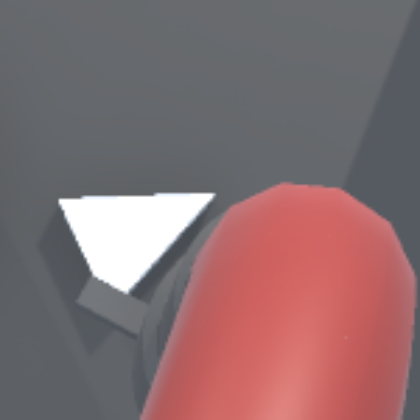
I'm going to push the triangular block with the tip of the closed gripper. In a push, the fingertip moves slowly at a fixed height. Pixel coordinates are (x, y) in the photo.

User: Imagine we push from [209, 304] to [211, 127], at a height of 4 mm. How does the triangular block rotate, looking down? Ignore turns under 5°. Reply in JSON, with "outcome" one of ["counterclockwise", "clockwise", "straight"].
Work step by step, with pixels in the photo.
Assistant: In the photo, it goes mostly up.
The center of mass is at [128, 236].
The push's line passes right of the center of mass.
Pushing up, right of the center of mass, turns it counterclockwise.
Answer: {"outcome": "counterclockwise"}
